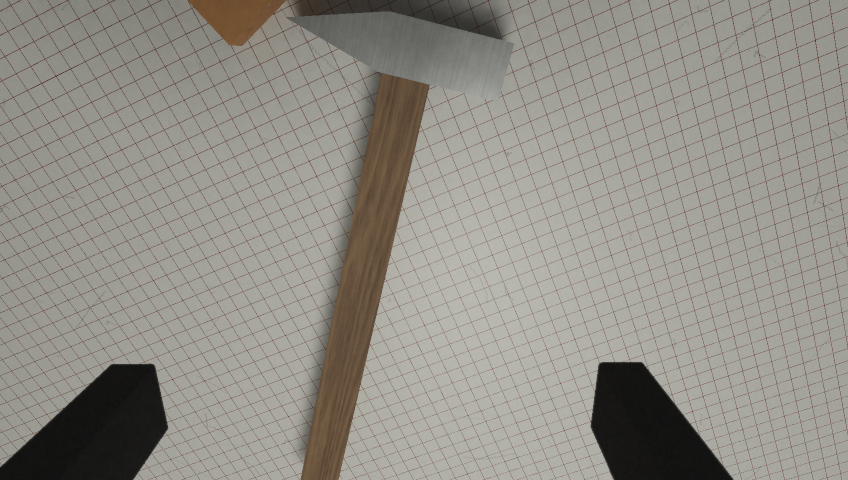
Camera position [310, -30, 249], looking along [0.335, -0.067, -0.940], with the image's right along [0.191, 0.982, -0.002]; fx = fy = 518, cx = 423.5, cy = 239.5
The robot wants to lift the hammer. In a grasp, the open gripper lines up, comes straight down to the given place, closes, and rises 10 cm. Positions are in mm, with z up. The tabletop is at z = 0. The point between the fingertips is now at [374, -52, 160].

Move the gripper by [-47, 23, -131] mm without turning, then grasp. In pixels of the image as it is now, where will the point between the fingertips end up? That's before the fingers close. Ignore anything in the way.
[434, 94]

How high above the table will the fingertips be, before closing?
28 mm

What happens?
The fingers miss it, and close on air.

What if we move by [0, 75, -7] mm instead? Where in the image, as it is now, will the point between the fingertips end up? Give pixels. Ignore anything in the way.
[731, 318]

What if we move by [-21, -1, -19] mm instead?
[361, 271]
